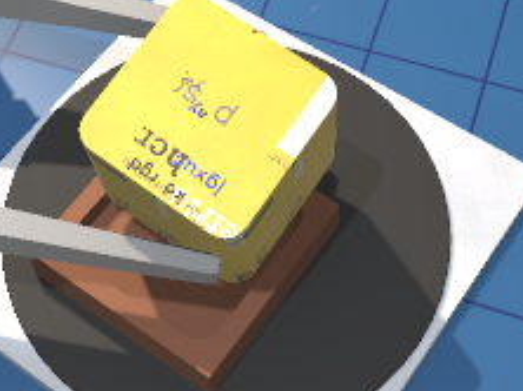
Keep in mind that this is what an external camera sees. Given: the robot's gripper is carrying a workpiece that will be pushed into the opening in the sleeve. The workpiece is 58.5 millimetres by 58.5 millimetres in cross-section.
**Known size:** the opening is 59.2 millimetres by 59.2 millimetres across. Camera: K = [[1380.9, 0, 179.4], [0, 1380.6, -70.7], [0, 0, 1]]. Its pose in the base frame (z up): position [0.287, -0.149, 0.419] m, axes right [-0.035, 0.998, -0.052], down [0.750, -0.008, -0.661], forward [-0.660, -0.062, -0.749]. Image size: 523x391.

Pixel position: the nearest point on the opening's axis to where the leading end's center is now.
(183, 214)
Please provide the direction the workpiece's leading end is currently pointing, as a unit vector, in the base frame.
[-0.24, 0.03, -0.97]
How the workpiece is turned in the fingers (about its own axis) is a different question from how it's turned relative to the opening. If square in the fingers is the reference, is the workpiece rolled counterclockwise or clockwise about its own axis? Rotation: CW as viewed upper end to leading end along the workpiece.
Clockwise
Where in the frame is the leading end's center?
(219, 167)
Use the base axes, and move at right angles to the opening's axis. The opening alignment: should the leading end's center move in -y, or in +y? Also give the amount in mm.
10.9 mm -y
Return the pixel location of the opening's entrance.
(185, 228)
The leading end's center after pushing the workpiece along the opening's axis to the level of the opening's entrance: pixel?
(219, 181)
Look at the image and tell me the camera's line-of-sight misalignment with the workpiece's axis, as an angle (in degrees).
18
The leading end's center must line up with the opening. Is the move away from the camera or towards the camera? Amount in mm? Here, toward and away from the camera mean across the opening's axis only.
16.3 mm towards
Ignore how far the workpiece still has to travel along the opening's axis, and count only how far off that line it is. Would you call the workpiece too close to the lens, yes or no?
No
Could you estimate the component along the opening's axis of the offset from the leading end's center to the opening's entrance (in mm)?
9.0
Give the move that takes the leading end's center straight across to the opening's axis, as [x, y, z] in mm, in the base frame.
[17.4, -10.9, 0.0]
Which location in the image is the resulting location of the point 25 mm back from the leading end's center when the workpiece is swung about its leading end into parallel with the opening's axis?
(216, 124)
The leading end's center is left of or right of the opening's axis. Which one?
Right
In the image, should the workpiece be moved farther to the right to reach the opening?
No
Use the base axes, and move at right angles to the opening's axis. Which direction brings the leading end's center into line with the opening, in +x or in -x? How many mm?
17.4 mm +x
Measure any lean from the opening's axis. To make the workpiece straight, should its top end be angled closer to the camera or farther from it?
It should be angled farther from the camera.
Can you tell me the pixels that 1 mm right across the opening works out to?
3.1
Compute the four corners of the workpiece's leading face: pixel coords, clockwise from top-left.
(199, 51), (343, 145), (240, 292), (94, 188)
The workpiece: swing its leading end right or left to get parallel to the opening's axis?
Left
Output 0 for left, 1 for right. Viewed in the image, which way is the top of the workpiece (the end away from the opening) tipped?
0
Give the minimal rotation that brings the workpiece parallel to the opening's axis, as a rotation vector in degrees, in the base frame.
[-2, -14, 0]
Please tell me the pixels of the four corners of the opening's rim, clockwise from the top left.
(168, 121), (312, 209), (204, 349), (57, 247)
